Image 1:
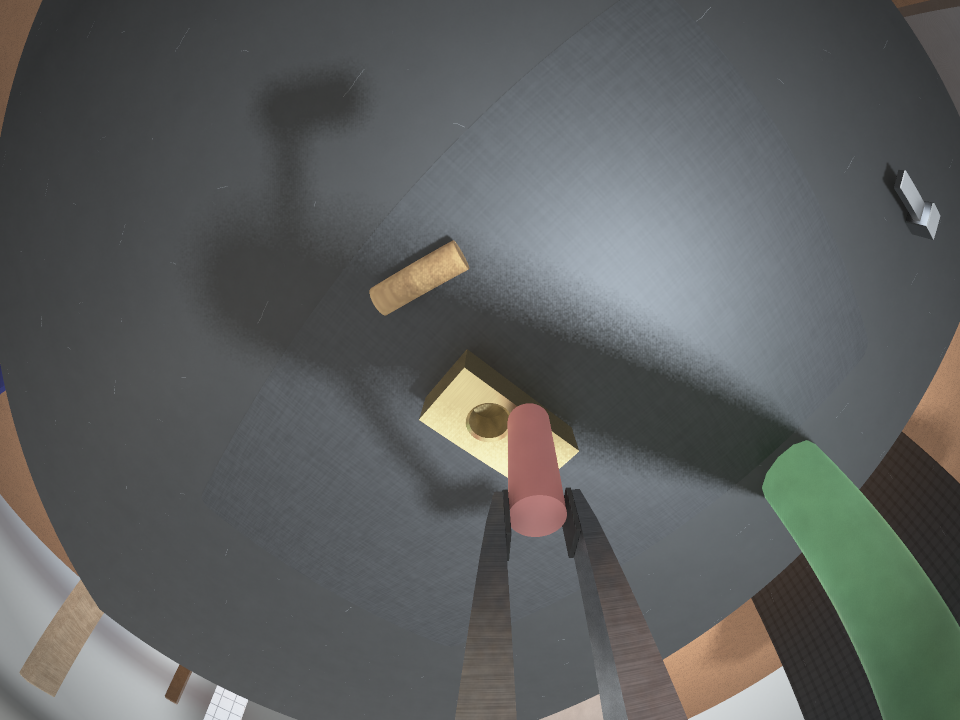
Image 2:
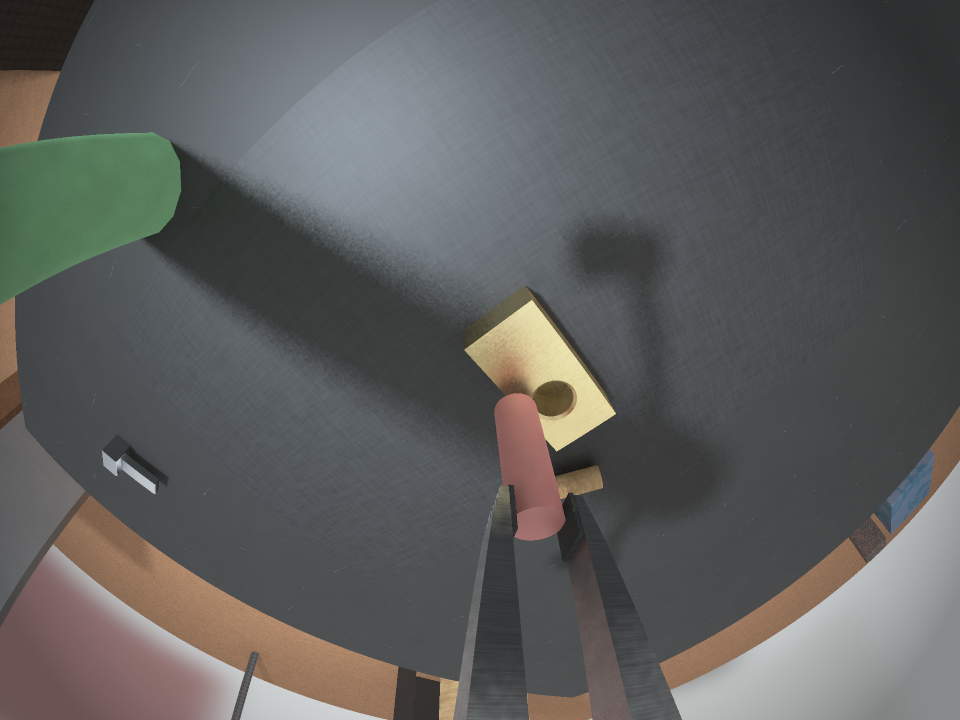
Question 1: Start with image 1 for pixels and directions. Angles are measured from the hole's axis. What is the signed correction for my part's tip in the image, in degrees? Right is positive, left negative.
-2°
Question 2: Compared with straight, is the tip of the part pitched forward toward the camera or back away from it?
The tip is pitched back away from the camera.
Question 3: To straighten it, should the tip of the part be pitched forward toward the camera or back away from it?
The tip should be pitched forward toward the camera.
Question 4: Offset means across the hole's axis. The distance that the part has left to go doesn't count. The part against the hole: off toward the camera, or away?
toward the camera
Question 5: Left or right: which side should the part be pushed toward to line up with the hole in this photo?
left
